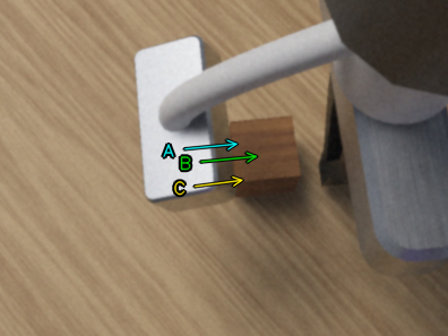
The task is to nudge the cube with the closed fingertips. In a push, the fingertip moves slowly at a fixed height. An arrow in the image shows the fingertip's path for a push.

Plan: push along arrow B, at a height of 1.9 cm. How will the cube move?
It slides along with almost no turn.
